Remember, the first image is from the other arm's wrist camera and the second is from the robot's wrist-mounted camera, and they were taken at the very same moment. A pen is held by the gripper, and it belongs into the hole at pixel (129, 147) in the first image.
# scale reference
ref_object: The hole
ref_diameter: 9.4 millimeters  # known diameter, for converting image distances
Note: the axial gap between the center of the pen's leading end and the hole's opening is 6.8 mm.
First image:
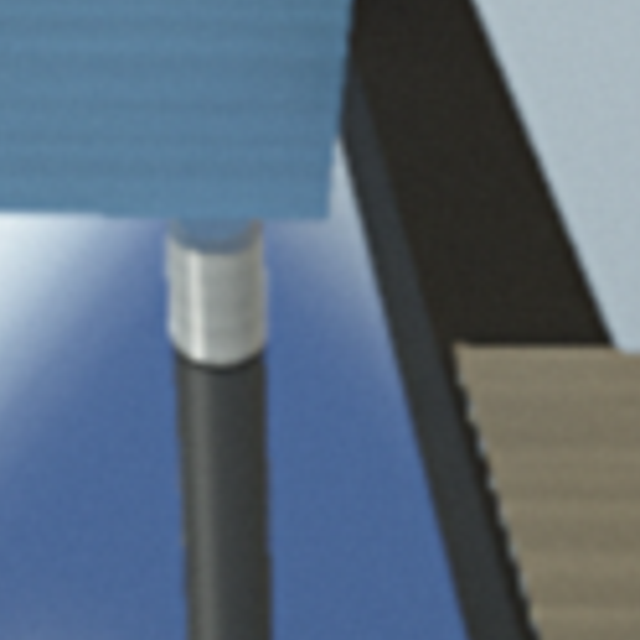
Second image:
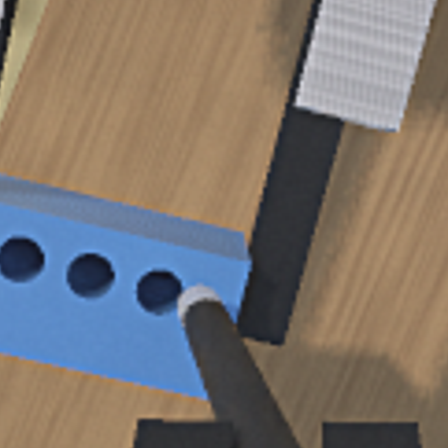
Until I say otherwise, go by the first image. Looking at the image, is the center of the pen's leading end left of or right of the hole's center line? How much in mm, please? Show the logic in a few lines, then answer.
Leading end at (214, 215), hole at (129, 147)
Gap along the axis ≈ 6.8 mm
Pushed straight in, it lands at (218, 151)
Its miss has a component of 89.8 px right
Scale that way ≈ 11.19 px/mm
Offset = 89.8 / 11.19 = 8.0 mm
So: 8.0 mm right

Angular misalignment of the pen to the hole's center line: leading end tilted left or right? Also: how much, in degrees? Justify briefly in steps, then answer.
Leading end at (214, 215)
30 mm back along its center line: (224, 478)
If it were straight, that would be at (196, 476)
The difference has a component of 27.9 px right
At about 10.43 px/mm, that's 27.9 / 10.43 = 2.7 mm
Its back end leans asin(2.7 / 30) = 5° that way, so its leading end points left
So: 5° left
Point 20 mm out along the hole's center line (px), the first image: (120, 329)
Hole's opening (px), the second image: (159, 292)
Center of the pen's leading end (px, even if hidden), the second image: (199, 306)
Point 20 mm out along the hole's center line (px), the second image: (156, 312)
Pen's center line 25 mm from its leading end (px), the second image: (212, 335)
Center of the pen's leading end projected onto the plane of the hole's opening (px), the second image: (199, 299)

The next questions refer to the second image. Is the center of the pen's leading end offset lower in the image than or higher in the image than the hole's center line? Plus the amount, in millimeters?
1.6 mm lower
